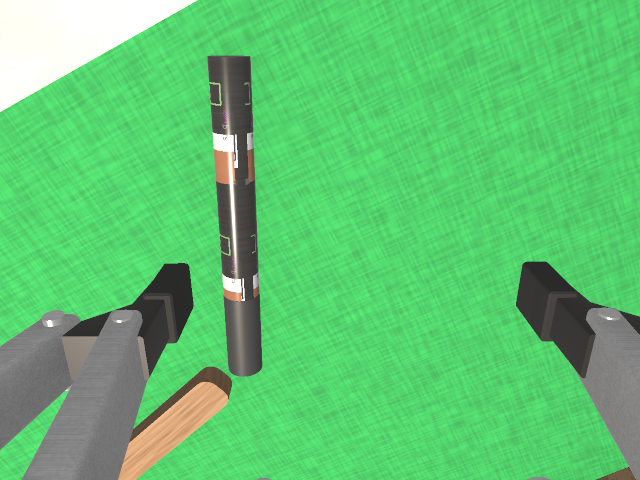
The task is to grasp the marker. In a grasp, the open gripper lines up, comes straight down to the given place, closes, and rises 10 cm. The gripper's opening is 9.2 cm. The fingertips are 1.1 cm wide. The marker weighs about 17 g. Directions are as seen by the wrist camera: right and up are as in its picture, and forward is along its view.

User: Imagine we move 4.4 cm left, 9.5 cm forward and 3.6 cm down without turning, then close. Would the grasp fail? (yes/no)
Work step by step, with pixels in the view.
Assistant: Open fingertips: [149, 343] and [344, 342]
Their height above the table: 0.8 cm
Way in: clear.
The fingers overlap it by 0.9 cm from their tips.
Width at the pads: 1.6 cm
Once gripped, the pads press on it head-on.
Weight: about 17 g
Center of mass: [238, 231], 5.7 cm horizontally from the middle of where it's gripped
The pads can hold that.
Answer: no

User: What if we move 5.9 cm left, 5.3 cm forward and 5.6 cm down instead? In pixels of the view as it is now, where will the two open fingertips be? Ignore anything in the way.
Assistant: [73, 418] and [311, 417]

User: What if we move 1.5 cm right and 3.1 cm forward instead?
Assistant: [258, 277] and [526, 276]

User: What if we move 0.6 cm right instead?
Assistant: [213, 285] and [540, 284]
